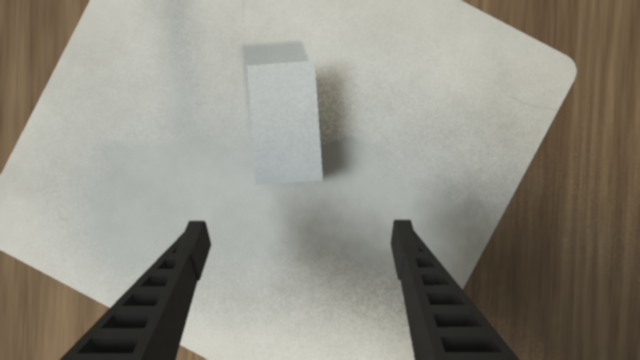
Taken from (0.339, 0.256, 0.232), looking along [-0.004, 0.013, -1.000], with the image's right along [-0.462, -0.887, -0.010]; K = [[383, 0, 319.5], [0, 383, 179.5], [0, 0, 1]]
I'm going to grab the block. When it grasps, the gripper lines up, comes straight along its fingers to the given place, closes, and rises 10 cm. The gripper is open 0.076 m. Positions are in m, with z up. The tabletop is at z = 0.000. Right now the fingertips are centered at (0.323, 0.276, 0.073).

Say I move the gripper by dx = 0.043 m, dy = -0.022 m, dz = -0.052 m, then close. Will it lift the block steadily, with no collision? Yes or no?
Yes

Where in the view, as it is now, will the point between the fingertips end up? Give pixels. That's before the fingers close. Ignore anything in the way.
(304, 130)
